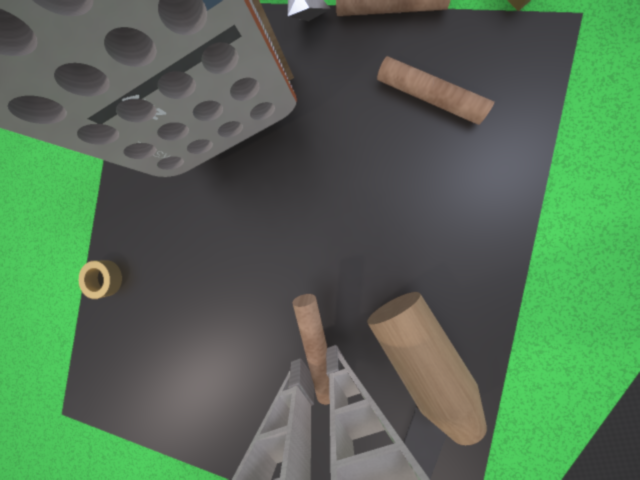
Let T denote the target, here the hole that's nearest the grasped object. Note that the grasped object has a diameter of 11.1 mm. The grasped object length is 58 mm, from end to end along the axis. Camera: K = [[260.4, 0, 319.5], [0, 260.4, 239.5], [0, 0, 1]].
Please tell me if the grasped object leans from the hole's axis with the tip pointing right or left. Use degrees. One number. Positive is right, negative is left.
+8
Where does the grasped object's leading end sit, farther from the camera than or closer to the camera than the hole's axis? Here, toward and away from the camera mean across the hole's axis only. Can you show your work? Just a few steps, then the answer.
Tip at (304, 300), hole at (230, 129)
Gap along the axis ≈ 89.1 mm
Pushed straight in, it lands at (233, 133)
Its miss has a component of 4.3 px farther from the camera
Scale that way ≈ 1.2 px/mm
Offset = 4.3 / 1.2 = 3.6 mm
=> farther
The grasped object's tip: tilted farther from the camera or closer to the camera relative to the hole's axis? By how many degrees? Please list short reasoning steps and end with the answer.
If it were straight, the grasped object would be seen about 96° from end-on
It's seen about 118° from end-on
Its rear end leans 118 - 96 = 22° farther from the camera, so its tip points closer to the camera
=> closer, 22°
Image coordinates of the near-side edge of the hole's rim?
(227, 122)
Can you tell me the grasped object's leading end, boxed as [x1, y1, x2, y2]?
[292, 294, 315, 306]
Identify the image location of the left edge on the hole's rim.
(218, 133)
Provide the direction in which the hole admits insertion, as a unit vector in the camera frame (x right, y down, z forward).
[-0.40, -0.91, 0.08]
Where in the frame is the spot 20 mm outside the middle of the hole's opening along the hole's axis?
(246, 166)
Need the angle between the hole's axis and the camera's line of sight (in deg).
58°
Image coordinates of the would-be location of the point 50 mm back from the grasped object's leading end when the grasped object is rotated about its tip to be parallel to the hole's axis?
(347, 402)
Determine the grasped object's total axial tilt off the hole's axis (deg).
24°
